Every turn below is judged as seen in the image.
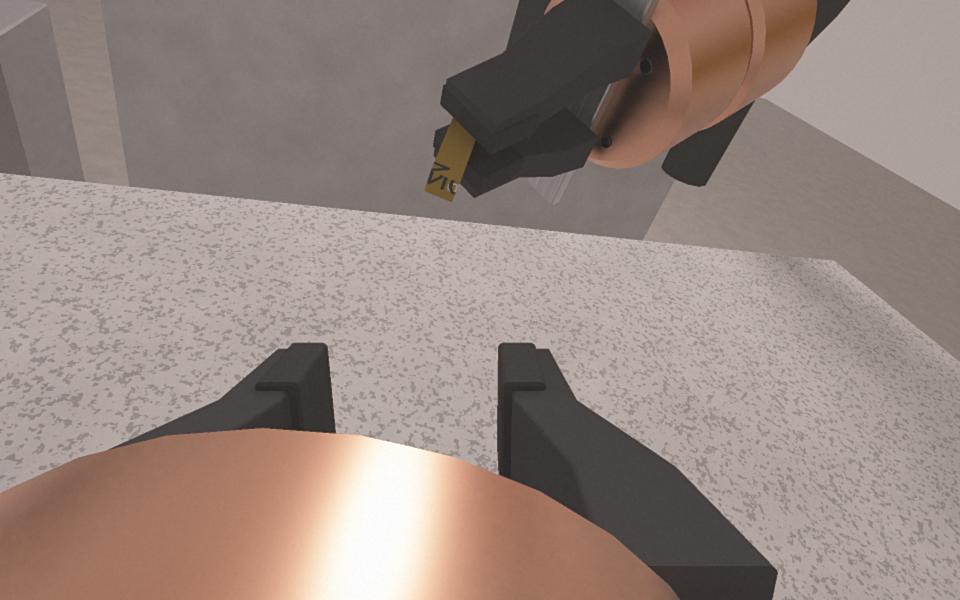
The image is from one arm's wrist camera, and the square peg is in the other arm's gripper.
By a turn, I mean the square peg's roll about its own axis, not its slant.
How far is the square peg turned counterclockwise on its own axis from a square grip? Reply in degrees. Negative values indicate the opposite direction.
-6

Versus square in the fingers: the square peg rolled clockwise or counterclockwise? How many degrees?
clockwise, 6°
